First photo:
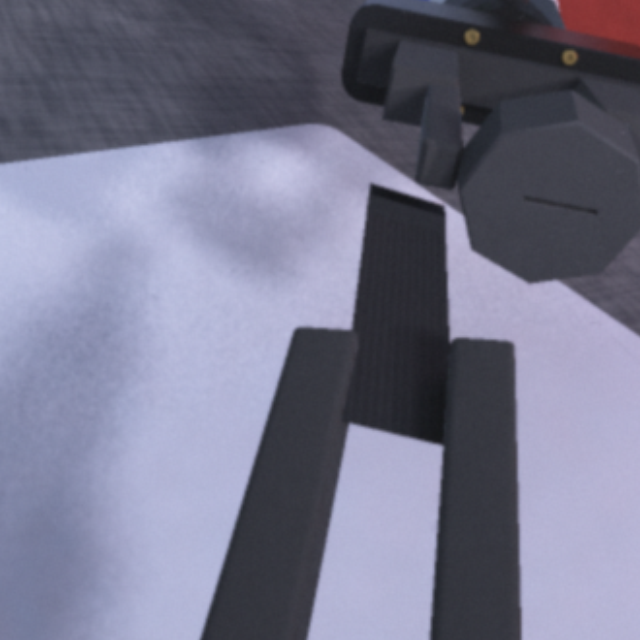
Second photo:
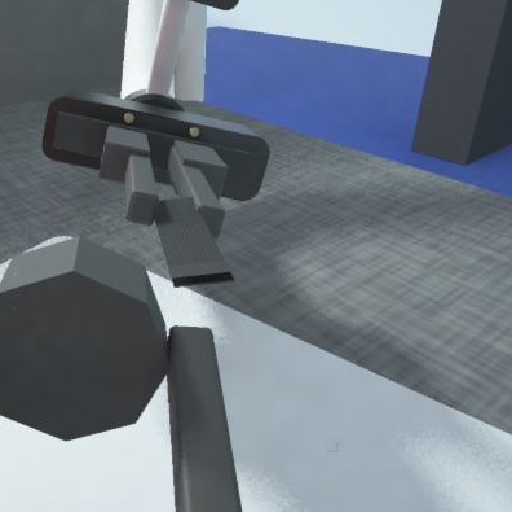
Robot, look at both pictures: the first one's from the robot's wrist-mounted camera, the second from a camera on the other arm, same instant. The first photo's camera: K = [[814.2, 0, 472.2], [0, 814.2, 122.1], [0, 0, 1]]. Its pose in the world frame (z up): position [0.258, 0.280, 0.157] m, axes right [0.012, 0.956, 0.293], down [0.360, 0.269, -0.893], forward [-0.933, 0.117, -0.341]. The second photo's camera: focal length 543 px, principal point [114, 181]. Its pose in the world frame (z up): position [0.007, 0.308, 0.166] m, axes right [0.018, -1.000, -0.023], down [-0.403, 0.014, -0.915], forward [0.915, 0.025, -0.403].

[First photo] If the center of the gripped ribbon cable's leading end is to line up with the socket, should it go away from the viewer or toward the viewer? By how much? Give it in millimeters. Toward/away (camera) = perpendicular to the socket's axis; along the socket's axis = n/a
Away, 10.0 mm

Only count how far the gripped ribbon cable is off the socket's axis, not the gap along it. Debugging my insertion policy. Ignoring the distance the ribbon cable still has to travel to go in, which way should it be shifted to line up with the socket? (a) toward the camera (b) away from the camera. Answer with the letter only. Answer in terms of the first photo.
b

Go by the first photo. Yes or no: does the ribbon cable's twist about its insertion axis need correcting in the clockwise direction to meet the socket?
No

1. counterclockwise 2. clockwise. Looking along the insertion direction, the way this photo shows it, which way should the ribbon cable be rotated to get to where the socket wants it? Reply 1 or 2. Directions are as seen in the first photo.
1

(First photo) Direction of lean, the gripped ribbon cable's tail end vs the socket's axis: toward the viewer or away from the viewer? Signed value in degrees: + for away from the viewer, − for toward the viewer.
+1

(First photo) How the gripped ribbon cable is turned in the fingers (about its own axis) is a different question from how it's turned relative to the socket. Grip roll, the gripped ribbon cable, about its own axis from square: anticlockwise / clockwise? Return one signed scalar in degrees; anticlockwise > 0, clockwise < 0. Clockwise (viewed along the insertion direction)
-18

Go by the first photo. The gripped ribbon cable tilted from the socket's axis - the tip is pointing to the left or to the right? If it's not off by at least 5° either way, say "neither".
neither

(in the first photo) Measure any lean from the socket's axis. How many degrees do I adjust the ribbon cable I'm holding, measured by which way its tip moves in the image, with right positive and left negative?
3°
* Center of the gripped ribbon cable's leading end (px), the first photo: [407, 195]
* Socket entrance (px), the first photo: [560, 206]
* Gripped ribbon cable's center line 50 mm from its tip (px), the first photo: [399, 390]
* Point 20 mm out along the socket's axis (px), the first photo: [569, 262]
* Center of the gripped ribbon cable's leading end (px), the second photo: [204, 283]
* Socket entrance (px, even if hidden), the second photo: [70, 312]
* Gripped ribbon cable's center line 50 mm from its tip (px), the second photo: [174, 207]
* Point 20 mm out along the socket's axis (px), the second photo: [78, 270]
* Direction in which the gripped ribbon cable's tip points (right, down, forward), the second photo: [0.04, 0.33, -0.94]
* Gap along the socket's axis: 12.0 mm
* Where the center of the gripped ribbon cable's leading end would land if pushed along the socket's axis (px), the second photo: [211, 310]
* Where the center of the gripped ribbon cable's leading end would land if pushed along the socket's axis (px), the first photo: [412, 164]

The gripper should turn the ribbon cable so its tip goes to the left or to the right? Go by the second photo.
So the tip goes to the left.

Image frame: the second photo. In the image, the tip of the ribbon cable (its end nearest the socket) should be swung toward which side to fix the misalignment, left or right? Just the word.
left
